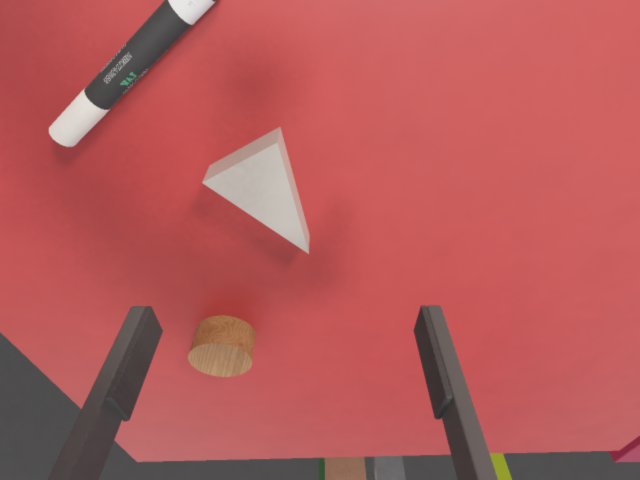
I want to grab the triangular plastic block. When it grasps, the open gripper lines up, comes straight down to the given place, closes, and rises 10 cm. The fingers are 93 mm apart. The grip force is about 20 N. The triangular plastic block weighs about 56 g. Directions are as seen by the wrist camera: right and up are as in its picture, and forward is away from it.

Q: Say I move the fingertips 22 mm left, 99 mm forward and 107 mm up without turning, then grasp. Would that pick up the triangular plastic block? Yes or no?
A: No

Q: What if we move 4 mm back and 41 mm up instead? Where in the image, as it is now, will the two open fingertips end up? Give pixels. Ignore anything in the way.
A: (152, 203) and (419, 204)

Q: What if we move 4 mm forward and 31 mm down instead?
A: (162, 401) and (413, 399)

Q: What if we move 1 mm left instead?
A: (155, 318) and (414, 317)

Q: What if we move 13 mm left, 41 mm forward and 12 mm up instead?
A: (168, 273) and (365, 272)
